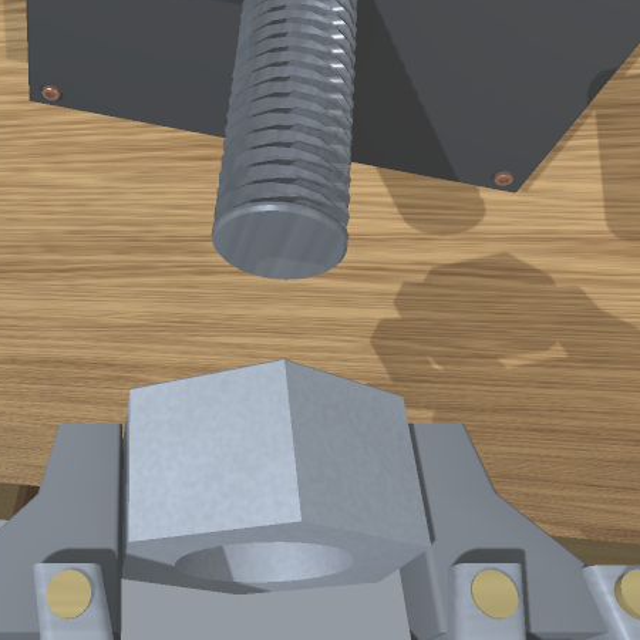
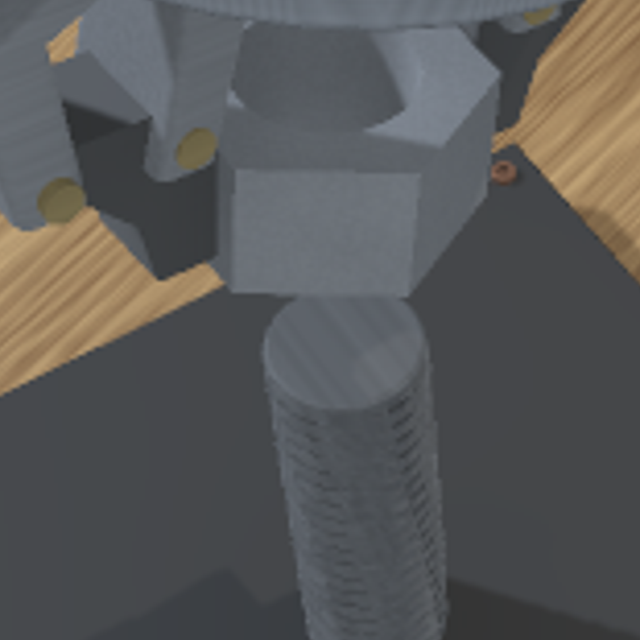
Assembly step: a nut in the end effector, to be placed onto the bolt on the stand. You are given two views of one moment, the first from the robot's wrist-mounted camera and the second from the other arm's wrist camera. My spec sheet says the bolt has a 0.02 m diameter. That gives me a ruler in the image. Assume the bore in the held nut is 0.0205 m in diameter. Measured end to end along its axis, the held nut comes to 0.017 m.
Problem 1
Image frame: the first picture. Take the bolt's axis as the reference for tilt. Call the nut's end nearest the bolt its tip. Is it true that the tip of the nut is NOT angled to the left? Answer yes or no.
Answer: no

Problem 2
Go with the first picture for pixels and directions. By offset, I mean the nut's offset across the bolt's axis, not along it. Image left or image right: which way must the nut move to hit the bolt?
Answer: Image right

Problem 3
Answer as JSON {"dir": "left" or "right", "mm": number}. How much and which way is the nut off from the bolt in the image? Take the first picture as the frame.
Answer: {"dir": "left", "mm": 1}
